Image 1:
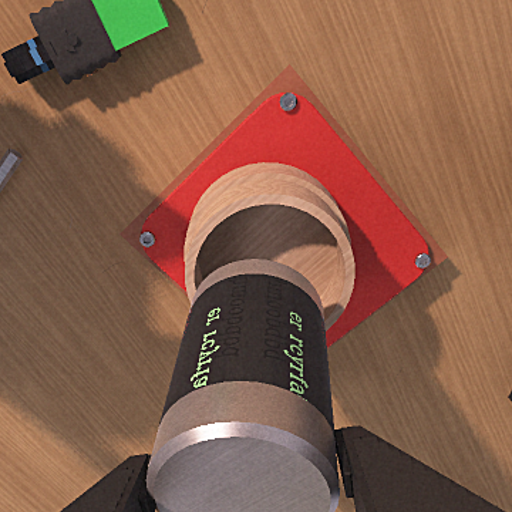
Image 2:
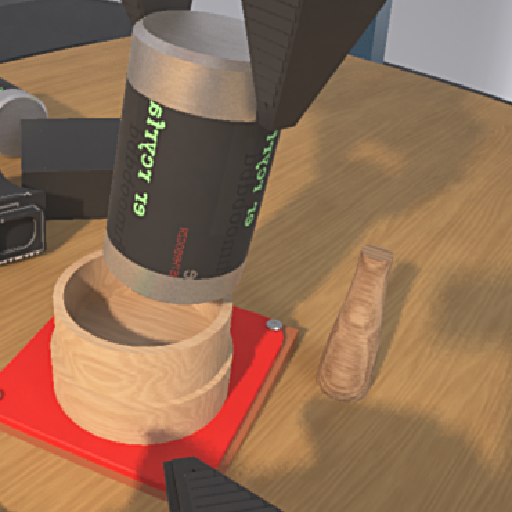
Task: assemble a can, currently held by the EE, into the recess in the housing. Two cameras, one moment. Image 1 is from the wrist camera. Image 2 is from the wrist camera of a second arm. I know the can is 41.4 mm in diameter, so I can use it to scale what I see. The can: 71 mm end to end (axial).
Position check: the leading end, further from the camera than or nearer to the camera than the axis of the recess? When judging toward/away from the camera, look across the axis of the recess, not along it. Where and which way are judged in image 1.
further

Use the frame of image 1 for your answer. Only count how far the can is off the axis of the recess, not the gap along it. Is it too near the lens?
No

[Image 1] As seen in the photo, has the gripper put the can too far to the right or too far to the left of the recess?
It has put it too far to the left.

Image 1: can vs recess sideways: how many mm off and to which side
4.9 mm, left

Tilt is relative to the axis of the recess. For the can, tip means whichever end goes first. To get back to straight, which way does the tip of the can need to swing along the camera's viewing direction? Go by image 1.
Away from the camera

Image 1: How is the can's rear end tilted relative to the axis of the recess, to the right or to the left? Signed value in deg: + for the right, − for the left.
-4

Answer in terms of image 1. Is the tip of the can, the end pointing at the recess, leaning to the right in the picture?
Yes
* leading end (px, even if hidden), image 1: (257, 314)
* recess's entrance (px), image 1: (269, 278)
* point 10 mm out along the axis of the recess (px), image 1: (271, 290)
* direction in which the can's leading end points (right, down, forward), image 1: [0.07, -0.57, 0.82]
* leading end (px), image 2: (171, 264)
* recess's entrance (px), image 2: (143, 293)
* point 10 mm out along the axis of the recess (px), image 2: (143, 267)
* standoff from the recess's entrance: 12.2 mm
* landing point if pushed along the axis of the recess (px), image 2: (169, 297)
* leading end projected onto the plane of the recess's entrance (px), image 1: (256, 298)
